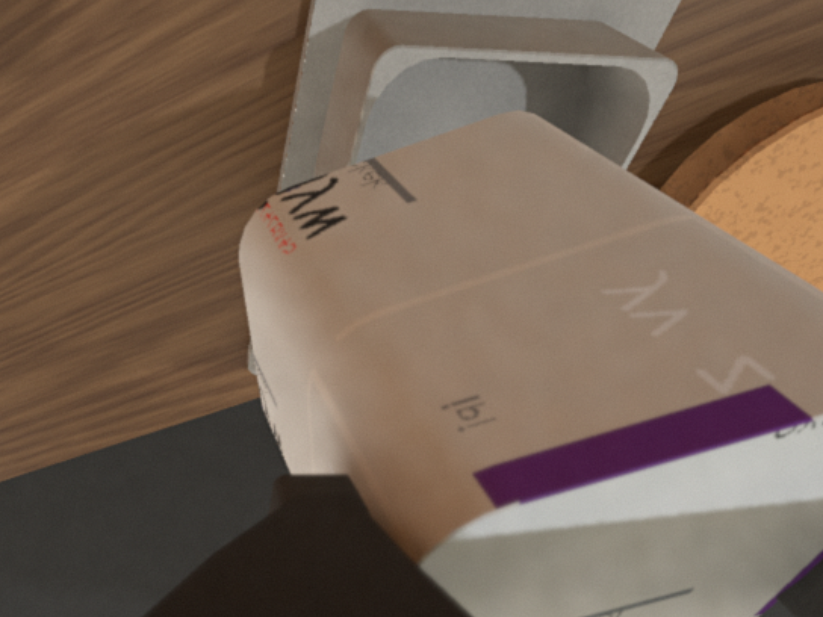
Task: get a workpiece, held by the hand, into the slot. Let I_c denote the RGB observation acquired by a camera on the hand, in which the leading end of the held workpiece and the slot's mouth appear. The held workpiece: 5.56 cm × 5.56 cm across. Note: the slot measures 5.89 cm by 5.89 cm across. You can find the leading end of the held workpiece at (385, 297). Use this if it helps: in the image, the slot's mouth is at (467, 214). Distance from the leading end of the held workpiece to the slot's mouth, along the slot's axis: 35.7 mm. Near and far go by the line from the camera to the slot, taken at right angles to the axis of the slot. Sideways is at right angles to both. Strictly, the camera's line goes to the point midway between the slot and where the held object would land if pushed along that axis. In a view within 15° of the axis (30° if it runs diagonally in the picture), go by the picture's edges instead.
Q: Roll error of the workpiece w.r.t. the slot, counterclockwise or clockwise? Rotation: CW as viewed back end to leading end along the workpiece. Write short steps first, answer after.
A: Across its leading end, its midline runs from (251, 340) to (526, 251)
Matched to the slot, that would run from (252, 304) to (511, 289)
So it's rolled about 17° counterclockwise
Answer: counterclockwise
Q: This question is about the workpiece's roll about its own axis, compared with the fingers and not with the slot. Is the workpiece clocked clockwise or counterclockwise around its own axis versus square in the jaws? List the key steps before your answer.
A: Across its leading end, its midline runs from (251, 340) to (526, 251)
Square in the fingers, that would run from (251, 309) to (514, 285)
So it's rolled about 15° counterclockwise
Answer: counterclockwise
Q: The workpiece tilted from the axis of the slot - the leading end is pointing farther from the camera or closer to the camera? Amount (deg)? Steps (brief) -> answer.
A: Leading end at (385, 297)
50 mm back along its center line: (518, 471)
If it were straight, that would be at (459, 473)
The difference has a component of 27.6 px farther from the camera
At about 4.35 px/mm, that's 27.6 / 4.35 = 6.3 mm
Its back end leans asin(6.3 / 50) = 7° that way, so its leading end points closer to the camera
Answer: 7° closer
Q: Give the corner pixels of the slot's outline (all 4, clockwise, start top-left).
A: (384, 54), (677, 69), (528, 331), (313, 321)
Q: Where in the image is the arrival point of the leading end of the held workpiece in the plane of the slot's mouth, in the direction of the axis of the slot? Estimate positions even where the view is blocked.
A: (352, 217)
